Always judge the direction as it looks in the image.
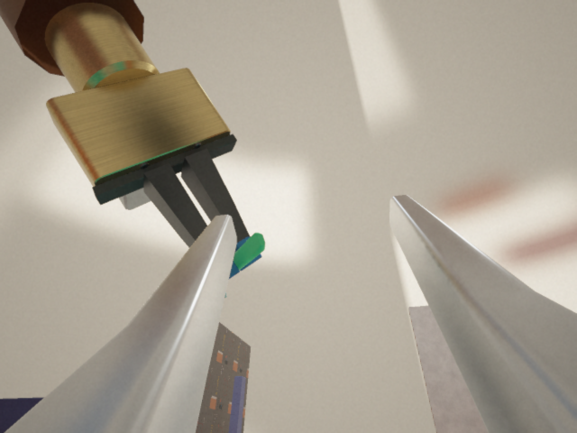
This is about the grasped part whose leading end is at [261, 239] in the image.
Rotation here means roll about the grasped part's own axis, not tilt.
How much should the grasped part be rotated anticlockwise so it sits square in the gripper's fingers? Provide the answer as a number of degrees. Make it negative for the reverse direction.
17
